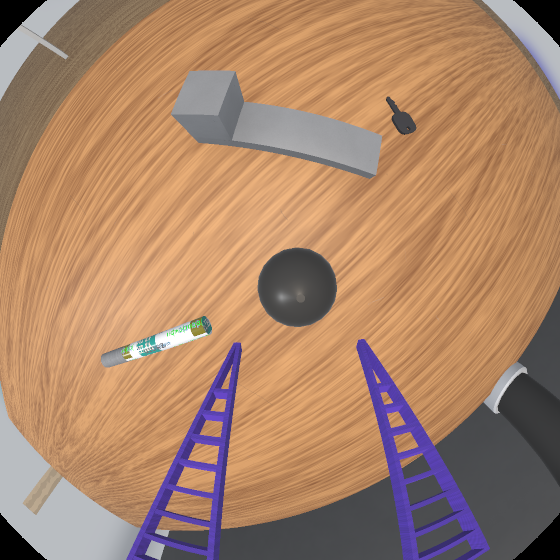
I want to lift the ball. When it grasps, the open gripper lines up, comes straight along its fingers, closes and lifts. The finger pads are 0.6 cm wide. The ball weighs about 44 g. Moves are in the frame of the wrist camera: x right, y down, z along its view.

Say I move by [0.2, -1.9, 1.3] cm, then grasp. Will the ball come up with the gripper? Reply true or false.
false

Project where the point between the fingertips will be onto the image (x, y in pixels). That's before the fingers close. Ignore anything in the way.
[301, 307]

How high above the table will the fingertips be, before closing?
4.8 cm

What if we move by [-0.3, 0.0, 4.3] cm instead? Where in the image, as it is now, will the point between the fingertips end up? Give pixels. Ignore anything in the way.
[290, 329]

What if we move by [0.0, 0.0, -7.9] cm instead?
[331, 447]

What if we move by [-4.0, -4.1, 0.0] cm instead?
[224, 268]

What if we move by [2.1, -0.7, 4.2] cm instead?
[324, 319]
